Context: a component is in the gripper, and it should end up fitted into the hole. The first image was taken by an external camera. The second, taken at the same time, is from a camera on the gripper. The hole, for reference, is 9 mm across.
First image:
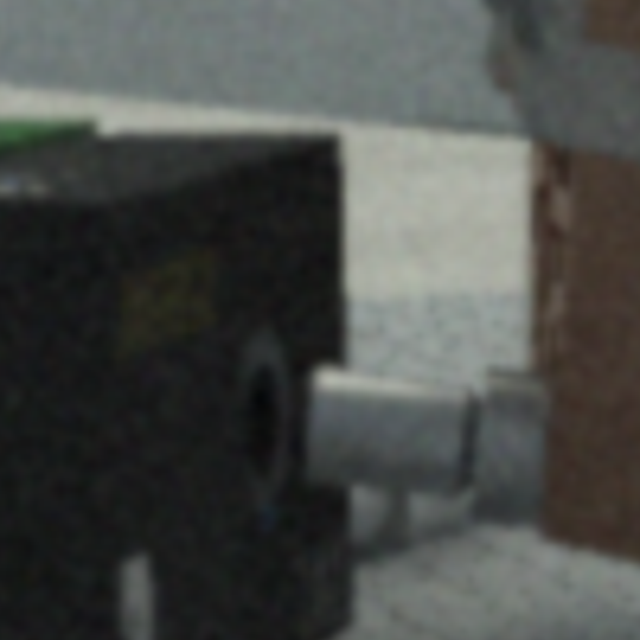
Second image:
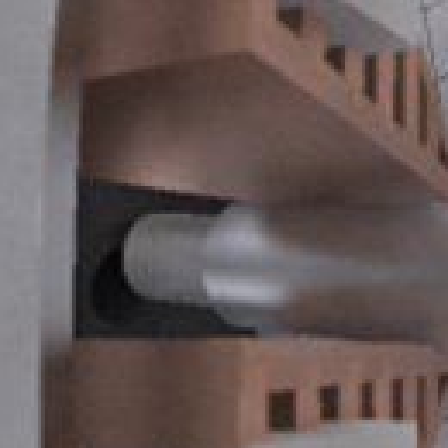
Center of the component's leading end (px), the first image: (296, 421)
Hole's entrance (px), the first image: (262, 420)
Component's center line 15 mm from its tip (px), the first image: (493, 445)
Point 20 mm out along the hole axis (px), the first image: (521, 422)
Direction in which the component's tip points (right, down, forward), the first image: [-0.99, -0.11, 0.07]
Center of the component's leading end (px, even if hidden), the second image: (147, 255)
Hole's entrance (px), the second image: (127, 285)
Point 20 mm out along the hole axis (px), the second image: (244, 343)
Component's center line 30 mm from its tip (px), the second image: (389, 274)
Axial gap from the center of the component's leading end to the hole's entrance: 1.6 mm
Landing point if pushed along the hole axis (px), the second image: (139, 251)
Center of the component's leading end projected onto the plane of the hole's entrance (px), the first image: (276, 421)
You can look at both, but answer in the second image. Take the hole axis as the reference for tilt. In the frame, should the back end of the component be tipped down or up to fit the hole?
down
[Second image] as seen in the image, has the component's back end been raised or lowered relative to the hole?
it's been raised.
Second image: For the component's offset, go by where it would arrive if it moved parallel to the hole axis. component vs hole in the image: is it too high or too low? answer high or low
high
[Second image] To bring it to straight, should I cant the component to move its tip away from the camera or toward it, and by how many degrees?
Tip away from the camera, 4°
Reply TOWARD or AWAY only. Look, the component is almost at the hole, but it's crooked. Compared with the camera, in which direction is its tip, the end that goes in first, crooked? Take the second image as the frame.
TOWARD
